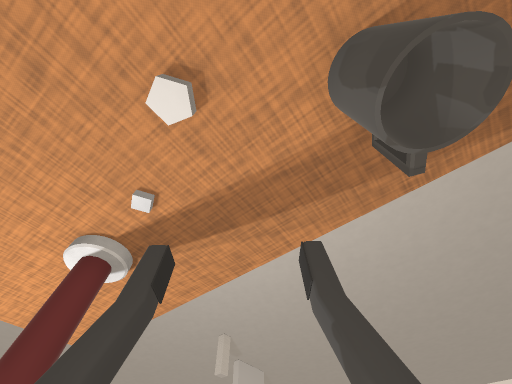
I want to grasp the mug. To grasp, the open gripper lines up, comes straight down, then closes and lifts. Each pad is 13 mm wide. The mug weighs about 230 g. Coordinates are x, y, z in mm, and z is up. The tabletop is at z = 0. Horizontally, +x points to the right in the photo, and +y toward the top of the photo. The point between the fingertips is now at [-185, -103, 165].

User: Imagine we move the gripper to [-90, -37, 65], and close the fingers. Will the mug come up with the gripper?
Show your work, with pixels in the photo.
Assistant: Open fingertips: [332, 74] and [420, 72]
Their height above the table: 65 mm
Way in: clear.
The fingers overlap it by 34 mm from their tips.
Width at the pads: 6 mm
Once gripped, the pads press on it about 5° from head-on.
Weight: about 230 g
Center of mass: [390, 89], 39 mm horizontally from the middle of where it's gripped
The pads can hold that.
Answer: Yes.

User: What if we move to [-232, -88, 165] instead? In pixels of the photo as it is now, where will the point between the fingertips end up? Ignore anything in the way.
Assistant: [126, 229]
